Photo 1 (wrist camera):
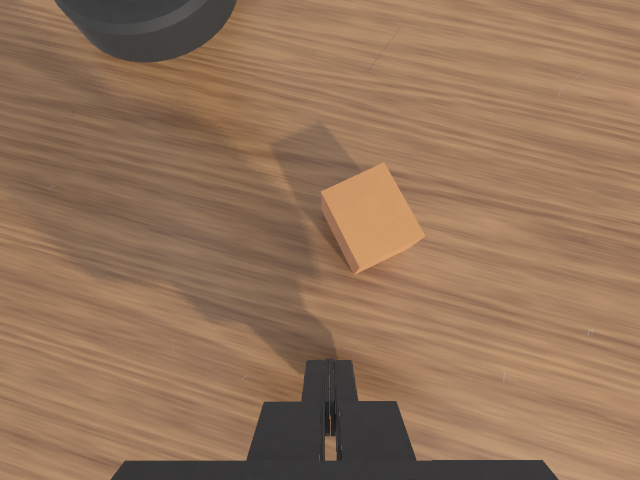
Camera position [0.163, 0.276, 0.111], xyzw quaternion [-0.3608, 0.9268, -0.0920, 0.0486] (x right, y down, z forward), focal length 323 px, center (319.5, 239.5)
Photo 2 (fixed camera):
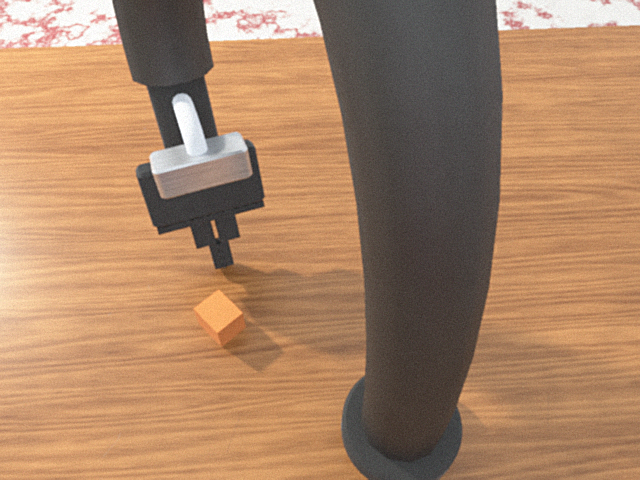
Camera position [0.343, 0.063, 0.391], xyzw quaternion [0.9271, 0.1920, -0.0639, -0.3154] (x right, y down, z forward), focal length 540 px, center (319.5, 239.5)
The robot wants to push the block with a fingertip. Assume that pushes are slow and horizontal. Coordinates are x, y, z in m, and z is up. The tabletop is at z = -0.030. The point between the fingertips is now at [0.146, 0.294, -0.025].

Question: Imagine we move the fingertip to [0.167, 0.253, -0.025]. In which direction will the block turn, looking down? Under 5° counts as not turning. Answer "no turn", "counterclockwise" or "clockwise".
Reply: no turn
